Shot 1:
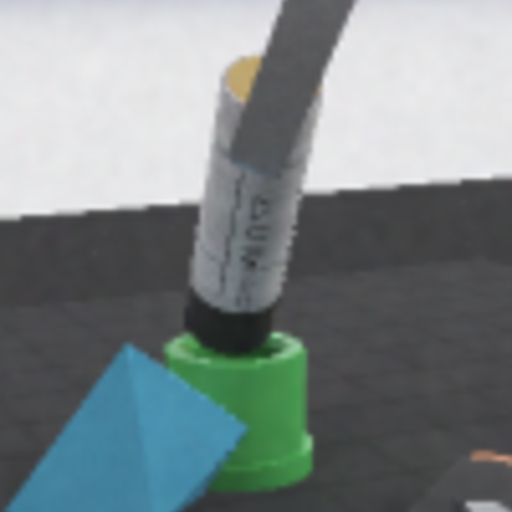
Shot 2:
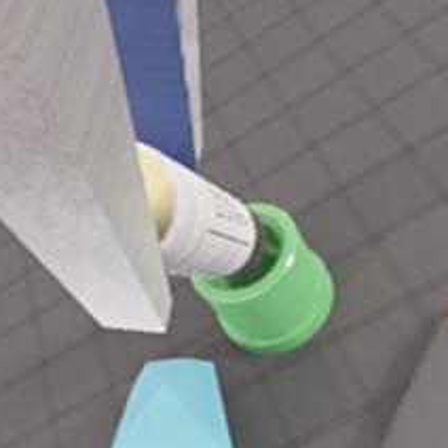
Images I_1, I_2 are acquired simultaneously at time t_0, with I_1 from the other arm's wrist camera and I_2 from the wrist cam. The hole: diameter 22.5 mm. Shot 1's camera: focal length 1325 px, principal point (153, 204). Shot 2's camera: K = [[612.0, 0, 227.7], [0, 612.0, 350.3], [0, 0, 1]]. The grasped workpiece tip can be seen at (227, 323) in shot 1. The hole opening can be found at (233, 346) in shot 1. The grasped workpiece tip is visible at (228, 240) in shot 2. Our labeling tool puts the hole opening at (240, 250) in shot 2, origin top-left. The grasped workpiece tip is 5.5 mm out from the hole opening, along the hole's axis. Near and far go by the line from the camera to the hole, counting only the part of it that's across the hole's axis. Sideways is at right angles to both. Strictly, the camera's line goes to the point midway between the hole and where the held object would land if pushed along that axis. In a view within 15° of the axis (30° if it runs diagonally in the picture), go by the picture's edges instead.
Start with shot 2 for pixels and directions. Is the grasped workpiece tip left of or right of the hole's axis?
Left
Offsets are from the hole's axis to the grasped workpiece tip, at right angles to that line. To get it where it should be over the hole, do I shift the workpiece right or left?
right
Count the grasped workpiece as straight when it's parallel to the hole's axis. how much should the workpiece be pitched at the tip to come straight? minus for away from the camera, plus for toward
+32°
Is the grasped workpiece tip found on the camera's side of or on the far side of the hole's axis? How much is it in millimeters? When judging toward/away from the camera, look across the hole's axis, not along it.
0.7 mm to the far side
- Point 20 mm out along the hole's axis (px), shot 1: (232, 263)
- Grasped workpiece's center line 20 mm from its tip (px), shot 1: (239, 261)
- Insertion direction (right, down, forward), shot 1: [0.02, 0.99, 0.15]
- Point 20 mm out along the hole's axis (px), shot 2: (209, 207)
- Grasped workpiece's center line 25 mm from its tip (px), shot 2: (201, 231)
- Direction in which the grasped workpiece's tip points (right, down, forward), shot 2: [0.25, -0.09, 0.96]
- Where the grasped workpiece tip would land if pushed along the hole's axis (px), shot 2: (236, 251)
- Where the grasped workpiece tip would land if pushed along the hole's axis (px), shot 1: (228, 346)
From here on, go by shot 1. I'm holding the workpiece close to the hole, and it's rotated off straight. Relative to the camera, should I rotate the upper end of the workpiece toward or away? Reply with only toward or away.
away
